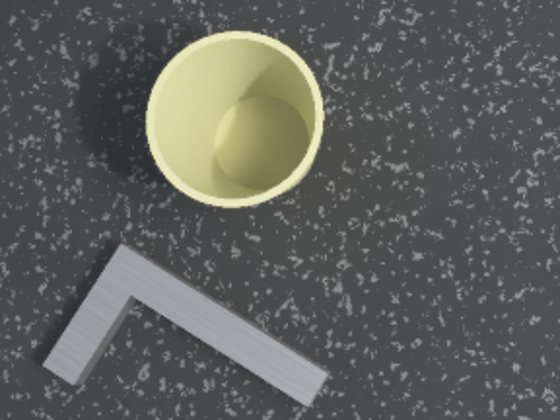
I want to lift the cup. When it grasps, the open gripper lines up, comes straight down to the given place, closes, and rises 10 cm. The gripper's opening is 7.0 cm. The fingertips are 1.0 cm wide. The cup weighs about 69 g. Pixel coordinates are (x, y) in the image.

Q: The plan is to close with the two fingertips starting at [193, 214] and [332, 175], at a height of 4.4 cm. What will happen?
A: It slips out as the fingers close.
